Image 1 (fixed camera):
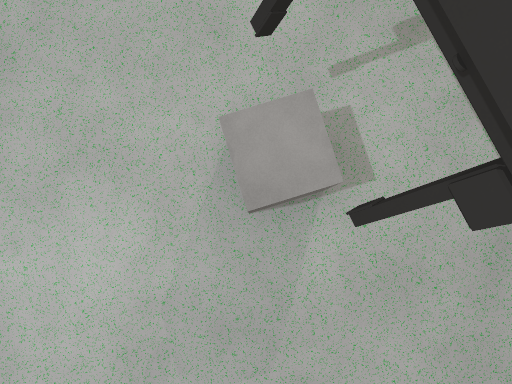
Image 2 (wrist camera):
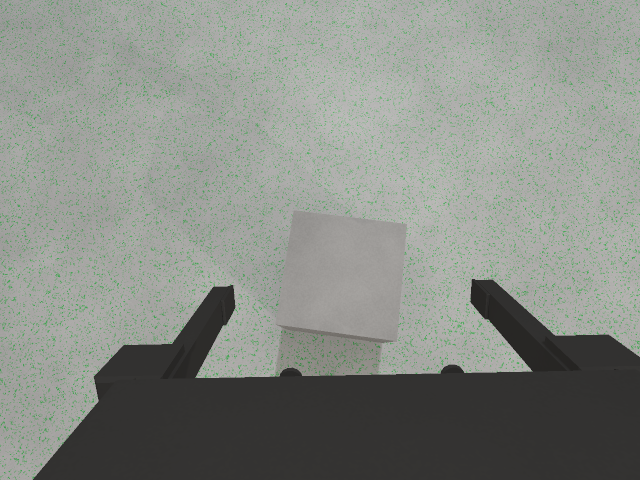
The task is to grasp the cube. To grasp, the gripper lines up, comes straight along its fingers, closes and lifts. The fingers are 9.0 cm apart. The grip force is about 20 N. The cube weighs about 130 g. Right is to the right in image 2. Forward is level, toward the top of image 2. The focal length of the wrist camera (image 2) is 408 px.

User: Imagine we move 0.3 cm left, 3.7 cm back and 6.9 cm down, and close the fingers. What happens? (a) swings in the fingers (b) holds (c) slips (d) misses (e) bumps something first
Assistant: d

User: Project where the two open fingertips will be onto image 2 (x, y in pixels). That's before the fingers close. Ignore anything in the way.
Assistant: (256, 383) and (429, 380)

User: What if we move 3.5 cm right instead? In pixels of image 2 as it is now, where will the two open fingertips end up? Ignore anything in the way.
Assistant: (327, 295) and (565, 290)

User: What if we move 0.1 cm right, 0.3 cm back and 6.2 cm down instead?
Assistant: (263, 316) and (434, 312)

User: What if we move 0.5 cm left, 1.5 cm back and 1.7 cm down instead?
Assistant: (230, 337) and (449, 332)

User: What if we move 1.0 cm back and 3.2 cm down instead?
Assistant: (249, 327) and (449, 322)

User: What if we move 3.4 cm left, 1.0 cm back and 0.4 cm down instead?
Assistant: (149, 324) and (381, 318)

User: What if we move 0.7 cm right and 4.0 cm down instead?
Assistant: (268, 306) and (458, 302)

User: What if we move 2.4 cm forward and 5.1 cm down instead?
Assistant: (259, 261) and (433, 256)

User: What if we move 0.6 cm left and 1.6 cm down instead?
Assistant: (229, 301) and (443, 295)
